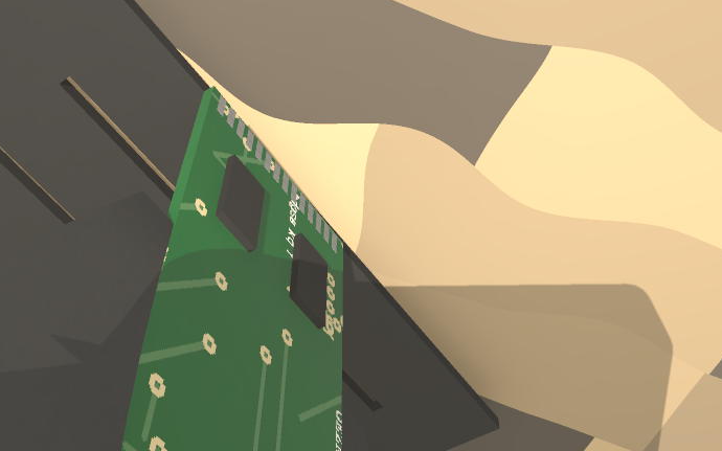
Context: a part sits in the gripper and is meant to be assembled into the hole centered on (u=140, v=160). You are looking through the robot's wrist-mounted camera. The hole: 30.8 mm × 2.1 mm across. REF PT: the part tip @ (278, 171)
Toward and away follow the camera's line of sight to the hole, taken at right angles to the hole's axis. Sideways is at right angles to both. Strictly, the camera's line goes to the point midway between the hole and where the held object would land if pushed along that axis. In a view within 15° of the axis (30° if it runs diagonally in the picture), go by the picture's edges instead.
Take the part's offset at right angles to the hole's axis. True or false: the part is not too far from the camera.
True

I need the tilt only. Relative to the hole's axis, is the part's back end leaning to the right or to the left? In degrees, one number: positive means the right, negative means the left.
5

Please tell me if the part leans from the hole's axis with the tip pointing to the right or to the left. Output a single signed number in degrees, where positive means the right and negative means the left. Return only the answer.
-5

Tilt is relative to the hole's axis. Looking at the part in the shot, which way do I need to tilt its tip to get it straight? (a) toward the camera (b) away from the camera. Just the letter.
b

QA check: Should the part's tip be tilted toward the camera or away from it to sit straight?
The tip should be tilted 2° away from the camera.

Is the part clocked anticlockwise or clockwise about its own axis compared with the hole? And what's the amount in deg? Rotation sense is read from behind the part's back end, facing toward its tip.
4° clockwise
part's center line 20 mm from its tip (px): (265, 273)
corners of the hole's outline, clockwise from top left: (59, 83), (69, 76), (215, 229), (204, 236)
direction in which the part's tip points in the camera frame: [0.01, -0.55, 0.84]
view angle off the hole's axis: 36°
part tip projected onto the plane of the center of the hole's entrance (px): (283, 149)
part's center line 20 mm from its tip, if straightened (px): (252, 264)
